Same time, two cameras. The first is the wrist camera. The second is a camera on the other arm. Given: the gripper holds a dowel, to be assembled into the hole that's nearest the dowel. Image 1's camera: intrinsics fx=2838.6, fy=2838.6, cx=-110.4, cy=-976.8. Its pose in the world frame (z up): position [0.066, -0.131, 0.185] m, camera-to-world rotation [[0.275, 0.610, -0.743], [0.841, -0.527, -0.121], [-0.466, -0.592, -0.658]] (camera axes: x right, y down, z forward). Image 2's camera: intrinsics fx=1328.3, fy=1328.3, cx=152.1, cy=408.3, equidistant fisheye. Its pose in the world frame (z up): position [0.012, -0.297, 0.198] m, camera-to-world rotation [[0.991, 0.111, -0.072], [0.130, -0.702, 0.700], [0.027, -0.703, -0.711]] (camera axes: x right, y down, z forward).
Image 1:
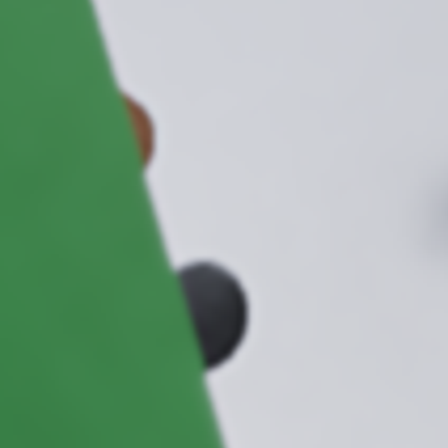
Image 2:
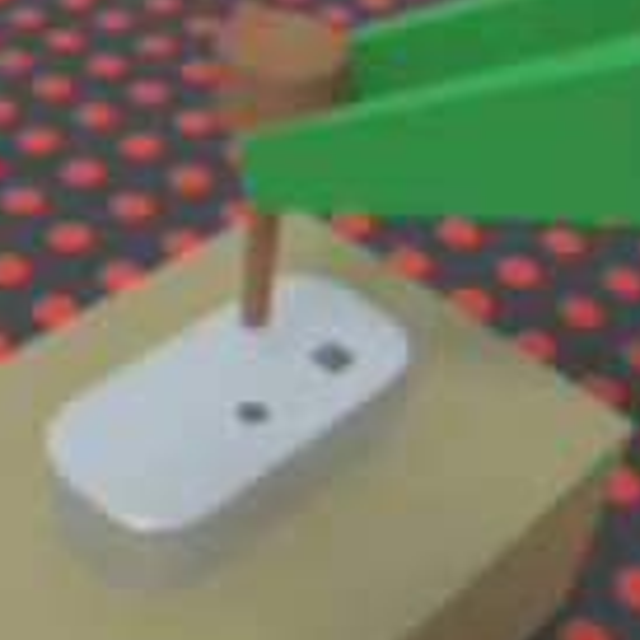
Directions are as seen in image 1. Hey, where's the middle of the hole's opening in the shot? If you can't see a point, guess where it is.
(199, 316)
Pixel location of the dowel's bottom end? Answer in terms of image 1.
(117, 149)
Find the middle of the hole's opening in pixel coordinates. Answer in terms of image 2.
(253, 411)
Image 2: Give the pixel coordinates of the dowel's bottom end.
(253, 323)
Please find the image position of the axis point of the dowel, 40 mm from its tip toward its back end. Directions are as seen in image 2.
(279, 71)
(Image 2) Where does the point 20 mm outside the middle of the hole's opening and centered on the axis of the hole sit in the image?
(265, 304)
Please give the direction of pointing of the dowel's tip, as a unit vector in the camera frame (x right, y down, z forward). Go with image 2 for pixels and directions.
[-0.02, 0.69, 0.72]
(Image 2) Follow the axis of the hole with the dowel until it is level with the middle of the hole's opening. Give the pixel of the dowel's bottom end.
(246, 395)
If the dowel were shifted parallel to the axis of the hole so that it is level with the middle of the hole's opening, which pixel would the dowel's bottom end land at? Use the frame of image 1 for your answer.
(248, 254)
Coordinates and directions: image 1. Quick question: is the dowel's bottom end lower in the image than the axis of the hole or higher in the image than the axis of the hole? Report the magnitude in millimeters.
higher, 2 mm
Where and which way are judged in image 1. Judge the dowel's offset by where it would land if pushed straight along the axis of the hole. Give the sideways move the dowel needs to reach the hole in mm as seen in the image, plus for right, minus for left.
-2 mm
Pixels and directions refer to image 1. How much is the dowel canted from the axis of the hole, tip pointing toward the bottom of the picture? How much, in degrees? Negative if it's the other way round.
-0.3
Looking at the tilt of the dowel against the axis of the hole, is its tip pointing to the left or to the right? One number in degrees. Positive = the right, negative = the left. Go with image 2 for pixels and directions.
0.0
